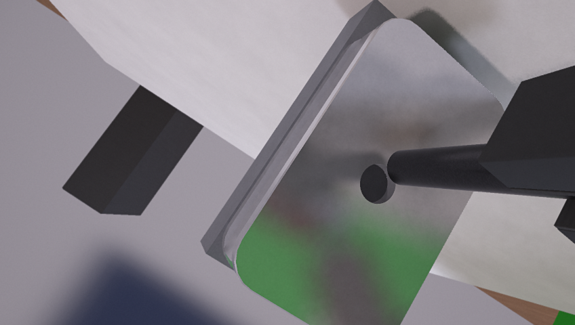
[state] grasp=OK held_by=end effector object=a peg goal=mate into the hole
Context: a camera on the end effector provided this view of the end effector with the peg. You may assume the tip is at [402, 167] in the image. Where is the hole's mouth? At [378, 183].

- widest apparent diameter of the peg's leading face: 35 px
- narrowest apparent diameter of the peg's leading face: 31 px
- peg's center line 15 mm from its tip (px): [438, 167]
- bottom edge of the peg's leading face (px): [402, 185]
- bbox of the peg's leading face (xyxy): [387, 150, 418, 185]
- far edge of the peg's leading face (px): [418, 168]
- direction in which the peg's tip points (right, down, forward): [-0.25, 0.00, 0.97]
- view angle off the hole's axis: 31 deg
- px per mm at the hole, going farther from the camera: 3.1
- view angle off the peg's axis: 32 deg
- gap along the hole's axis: 7.8 mm
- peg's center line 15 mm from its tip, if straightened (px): [440, 167]
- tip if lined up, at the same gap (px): [393, 185]
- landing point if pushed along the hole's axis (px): [387, 167]
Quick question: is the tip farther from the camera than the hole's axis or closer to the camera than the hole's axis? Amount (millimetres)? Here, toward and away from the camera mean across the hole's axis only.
2.8 mm farther
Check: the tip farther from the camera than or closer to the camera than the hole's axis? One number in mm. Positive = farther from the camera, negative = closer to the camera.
2.8
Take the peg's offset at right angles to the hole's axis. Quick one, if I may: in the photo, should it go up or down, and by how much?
Down, 4.9 mm
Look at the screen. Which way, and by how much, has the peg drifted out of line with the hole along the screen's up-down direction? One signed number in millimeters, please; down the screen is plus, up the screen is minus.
-4.9 mm
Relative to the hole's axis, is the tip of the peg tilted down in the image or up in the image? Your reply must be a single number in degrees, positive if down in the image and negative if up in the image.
0
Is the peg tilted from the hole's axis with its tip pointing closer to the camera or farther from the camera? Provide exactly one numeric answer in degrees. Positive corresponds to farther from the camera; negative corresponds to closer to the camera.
2
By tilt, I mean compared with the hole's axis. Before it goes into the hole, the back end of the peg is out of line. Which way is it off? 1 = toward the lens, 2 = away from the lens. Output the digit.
1
